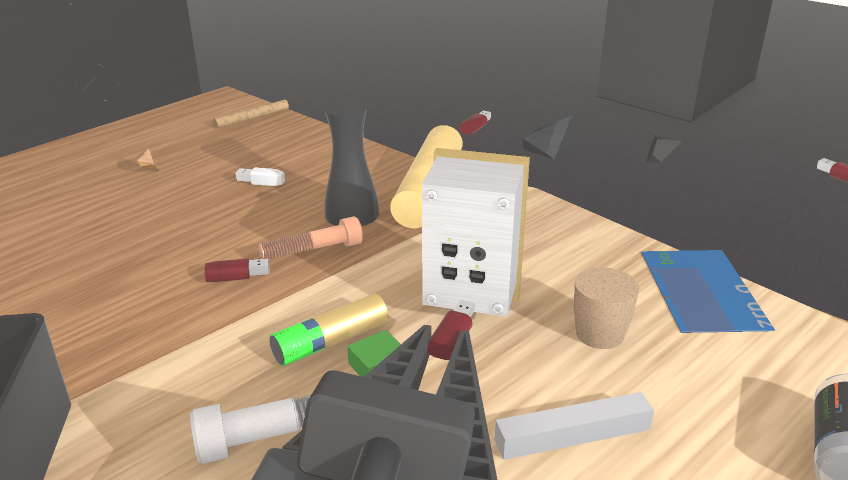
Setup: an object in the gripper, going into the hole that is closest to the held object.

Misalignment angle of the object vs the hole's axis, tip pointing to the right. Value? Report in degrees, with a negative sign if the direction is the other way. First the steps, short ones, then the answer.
Tip at (467, 306)
30 mm back along its center line: (446, 340)
If it were straight, that would be at (455, 342)
The difference has a component of 9.7 px to the left
At about 2.07 px/mm, that's 9.7 / 2.07 = 4.7 mm
Its tail end leans asin(4.7 / 30) = 9° that way, so its tip points to the right
Answer: 9
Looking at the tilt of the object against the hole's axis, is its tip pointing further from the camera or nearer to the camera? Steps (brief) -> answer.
Tip at (467, 306)
30 mm back along its center line: (446, 340)
If it were straight, that would be at (455, 342)
The difference has a component of 2.1 px further from the camera
At about 1.59 px/mm, that's 2.1 / 1.59 = 1.3 mm
Its tail end leans asin(1.3 / 30) = 2° that way, so its tip points nearer to the camera
Answer: Nearer
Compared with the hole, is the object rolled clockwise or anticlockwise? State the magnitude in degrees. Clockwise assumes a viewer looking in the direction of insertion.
1 degree anticlockwise
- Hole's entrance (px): (477, 276)
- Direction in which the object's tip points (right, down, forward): [0.39, -0.48, 0.79]
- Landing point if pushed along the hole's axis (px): (476, 279)
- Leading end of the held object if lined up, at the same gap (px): (468, 303)
